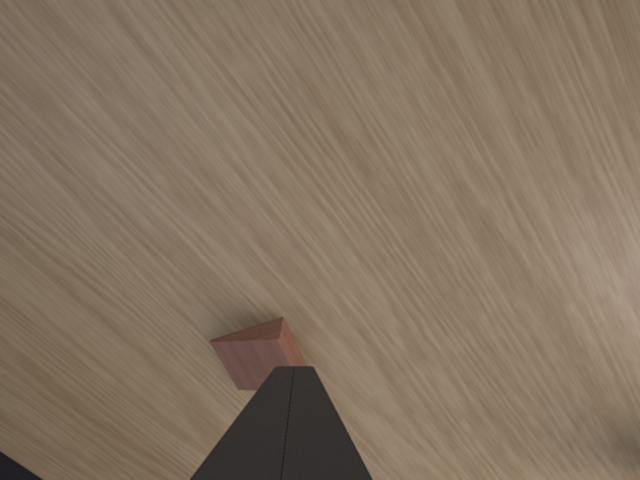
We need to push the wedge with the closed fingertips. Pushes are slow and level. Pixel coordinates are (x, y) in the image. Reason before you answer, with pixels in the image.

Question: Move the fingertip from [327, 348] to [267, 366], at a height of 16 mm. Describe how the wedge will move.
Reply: Center of mass: [267, 358]
The line of the push goes through the center of mass.
That leaves almost no lever to turn it.
Answer: It slides along with almost no turn.
